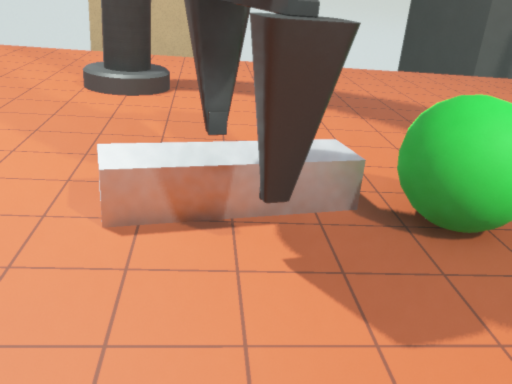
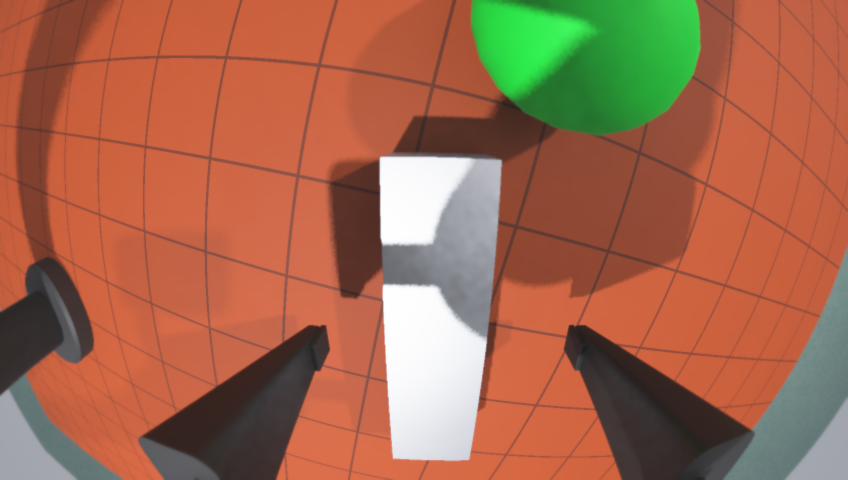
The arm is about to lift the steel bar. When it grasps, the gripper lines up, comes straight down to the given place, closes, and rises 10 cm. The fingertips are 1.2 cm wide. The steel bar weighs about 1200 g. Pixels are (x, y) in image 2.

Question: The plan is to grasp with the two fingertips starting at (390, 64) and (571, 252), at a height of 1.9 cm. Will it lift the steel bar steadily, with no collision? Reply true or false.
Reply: false
